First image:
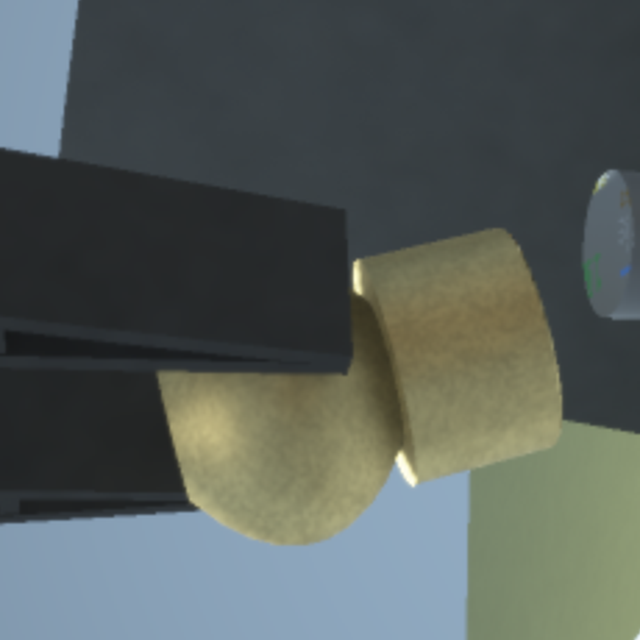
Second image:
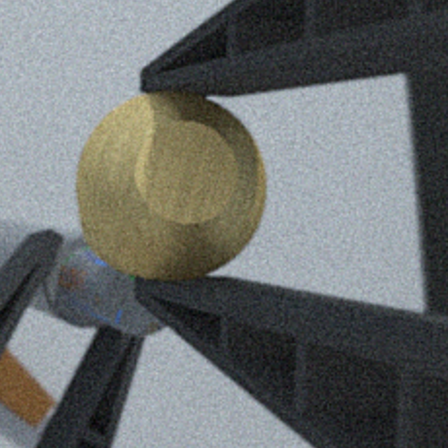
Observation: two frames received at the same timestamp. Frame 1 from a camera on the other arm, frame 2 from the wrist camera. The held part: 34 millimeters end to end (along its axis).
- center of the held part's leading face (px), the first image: [525, 337]
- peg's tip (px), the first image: [606, 243]
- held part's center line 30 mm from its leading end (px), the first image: [212, 416]
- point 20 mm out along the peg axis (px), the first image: [381, 230]
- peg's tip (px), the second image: [144, 297]
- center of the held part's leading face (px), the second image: [143, 211]
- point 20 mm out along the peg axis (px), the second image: [195, 311]
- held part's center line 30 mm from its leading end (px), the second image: [180, 177]
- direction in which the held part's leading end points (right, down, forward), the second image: [-0.22, 0.16, 0.96]
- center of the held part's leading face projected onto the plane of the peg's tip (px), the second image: [135, 210]
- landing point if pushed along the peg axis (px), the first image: [562, 338]

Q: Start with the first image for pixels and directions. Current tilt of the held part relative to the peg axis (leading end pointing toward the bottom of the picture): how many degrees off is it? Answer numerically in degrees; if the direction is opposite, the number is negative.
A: -15

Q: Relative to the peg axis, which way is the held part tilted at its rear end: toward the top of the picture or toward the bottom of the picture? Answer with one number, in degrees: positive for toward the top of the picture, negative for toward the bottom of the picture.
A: -15

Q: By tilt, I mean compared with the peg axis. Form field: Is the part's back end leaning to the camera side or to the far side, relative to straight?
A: The back end leans 3° to the far side.

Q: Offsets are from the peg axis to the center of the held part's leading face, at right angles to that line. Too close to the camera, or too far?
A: Too far.

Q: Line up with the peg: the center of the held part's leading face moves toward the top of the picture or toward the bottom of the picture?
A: up

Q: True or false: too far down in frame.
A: True

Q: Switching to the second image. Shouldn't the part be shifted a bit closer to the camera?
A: No

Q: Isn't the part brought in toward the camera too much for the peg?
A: Yes
